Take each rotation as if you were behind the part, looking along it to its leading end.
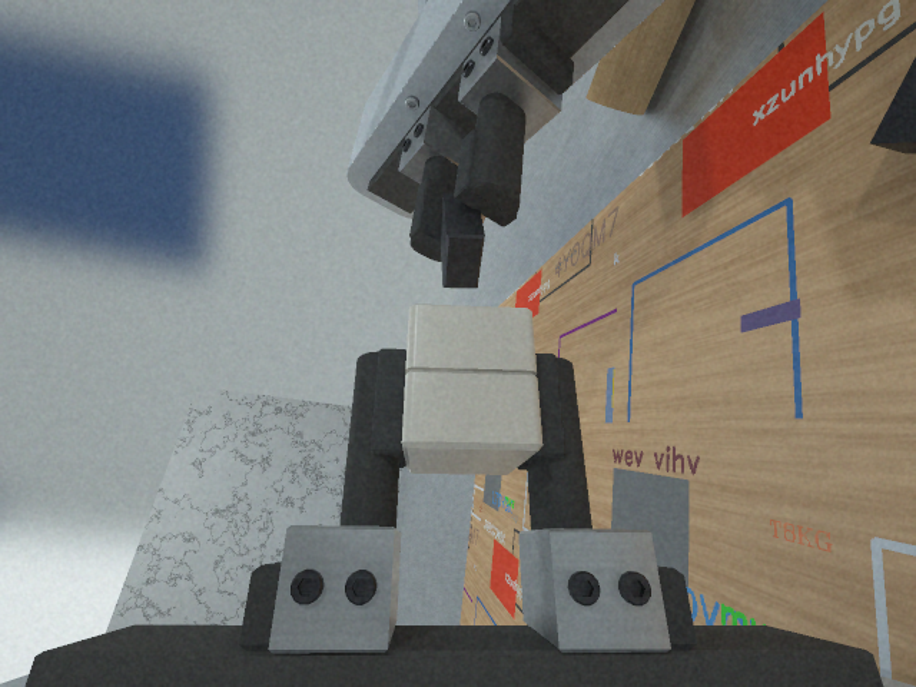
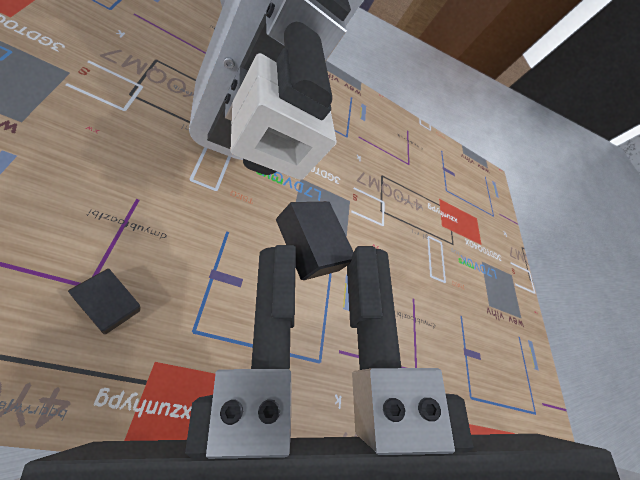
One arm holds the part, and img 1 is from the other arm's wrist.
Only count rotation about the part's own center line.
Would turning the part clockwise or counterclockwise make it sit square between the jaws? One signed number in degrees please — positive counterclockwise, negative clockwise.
34

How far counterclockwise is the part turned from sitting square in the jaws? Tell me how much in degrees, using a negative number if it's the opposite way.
-34

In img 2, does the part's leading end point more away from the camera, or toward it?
away
